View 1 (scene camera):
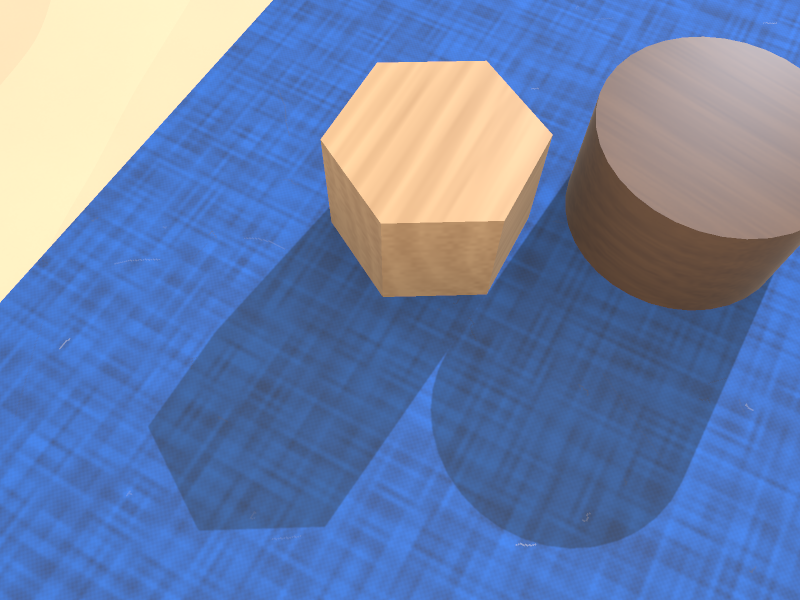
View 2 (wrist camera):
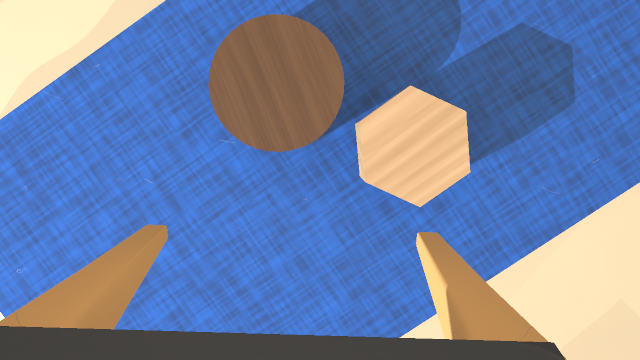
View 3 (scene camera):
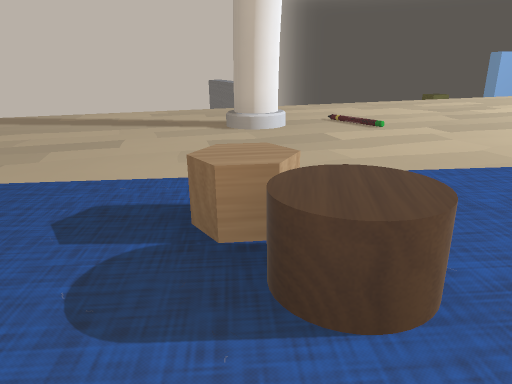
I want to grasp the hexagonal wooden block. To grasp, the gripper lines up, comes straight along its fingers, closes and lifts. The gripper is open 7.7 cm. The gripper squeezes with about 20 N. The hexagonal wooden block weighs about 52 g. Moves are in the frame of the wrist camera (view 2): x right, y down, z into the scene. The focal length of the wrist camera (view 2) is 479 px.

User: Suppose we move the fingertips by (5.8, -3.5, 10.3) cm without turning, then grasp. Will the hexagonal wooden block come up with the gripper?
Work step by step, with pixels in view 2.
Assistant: Open fingertips: (339, 144) and (486, 148)
Their height above the table: 1.9 cm
Way in: clear.
The fingers overlap it by 2.1 cm from their tips.
Width at the pads: 5.2 cm
Once gripped, the pads press on it about 5° from head-on.
Weight: about 52 g
Center of mass: (408, 146)
The pads can hold that.
Answer: Yes
